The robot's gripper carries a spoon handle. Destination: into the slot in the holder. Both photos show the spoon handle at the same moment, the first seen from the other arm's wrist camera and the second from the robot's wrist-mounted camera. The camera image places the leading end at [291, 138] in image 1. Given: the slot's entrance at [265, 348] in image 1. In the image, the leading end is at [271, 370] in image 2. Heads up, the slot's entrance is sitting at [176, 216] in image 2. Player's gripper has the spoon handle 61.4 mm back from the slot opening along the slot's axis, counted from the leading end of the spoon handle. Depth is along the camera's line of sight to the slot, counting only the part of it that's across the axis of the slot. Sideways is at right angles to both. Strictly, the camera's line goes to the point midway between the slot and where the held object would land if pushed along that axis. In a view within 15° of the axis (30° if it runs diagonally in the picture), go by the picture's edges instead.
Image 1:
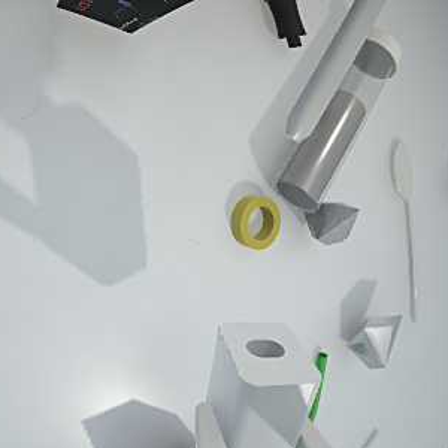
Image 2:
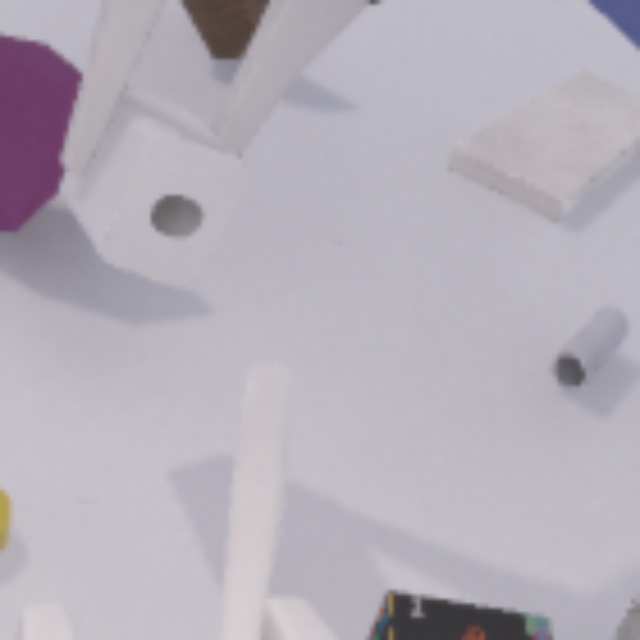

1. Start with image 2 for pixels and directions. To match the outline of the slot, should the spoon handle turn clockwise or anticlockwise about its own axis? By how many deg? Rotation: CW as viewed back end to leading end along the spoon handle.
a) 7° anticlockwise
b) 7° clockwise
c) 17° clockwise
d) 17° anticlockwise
c
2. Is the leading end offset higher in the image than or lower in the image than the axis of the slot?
Lower
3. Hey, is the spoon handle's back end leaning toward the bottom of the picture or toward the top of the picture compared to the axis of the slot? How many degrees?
8° up
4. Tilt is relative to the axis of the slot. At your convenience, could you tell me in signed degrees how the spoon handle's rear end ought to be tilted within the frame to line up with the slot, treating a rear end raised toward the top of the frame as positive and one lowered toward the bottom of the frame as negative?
-8°
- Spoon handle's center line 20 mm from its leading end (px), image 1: [326, 78]
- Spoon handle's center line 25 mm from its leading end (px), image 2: [266, 419]
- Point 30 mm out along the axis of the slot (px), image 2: [222, 273]
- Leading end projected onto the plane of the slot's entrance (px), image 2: [170, 236]
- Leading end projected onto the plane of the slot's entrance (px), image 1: [258, 339]
